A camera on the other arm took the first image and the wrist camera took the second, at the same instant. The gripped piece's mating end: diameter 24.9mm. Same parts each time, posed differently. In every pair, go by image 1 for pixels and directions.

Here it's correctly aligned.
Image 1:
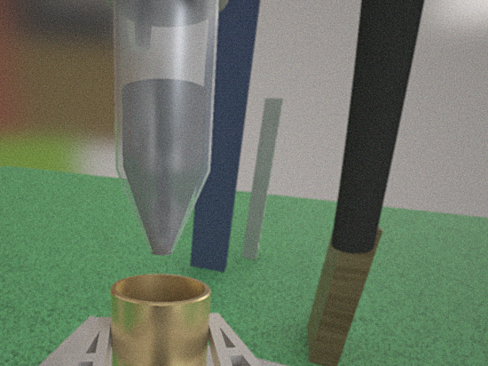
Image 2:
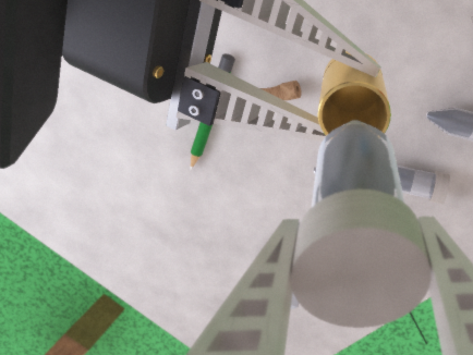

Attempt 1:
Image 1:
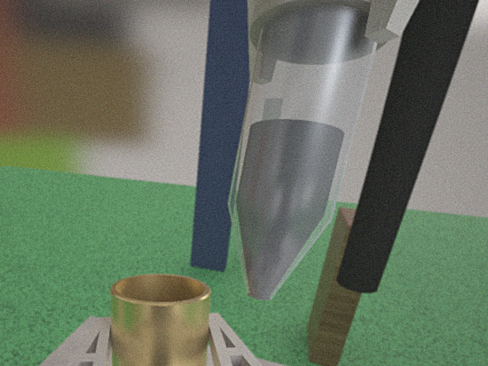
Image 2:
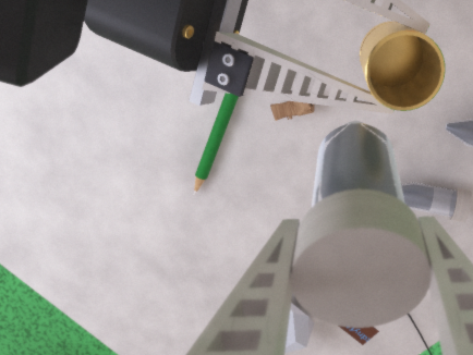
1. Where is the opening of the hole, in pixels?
(160,286)
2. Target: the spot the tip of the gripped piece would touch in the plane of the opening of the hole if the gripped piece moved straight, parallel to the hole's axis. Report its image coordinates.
(258,298)

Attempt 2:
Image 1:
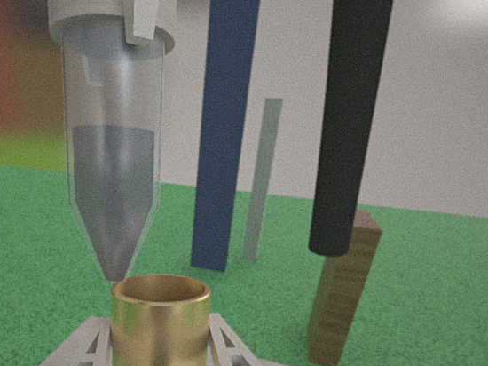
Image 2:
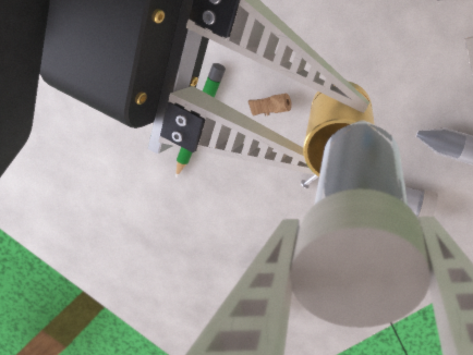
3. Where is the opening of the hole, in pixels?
(160,286)
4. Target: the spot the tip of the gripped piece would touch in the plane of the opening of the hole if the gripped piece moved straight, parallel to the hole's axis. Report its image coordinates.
(114,283)

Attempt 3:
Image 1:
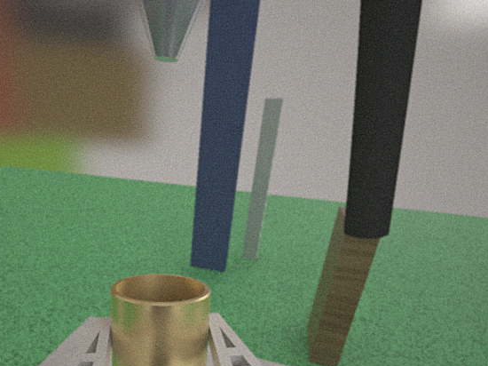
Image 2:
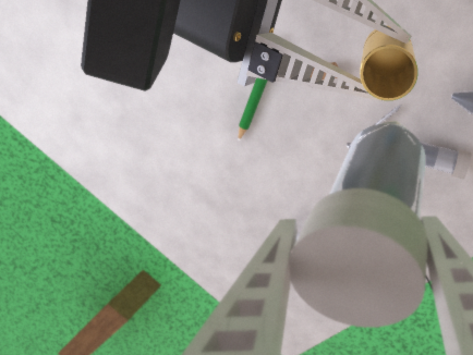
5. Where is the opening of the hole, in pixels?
(160,286)
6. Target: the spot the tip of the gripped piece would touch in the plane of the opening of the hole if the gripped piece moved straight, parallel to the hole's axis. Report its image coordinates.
(161,284)
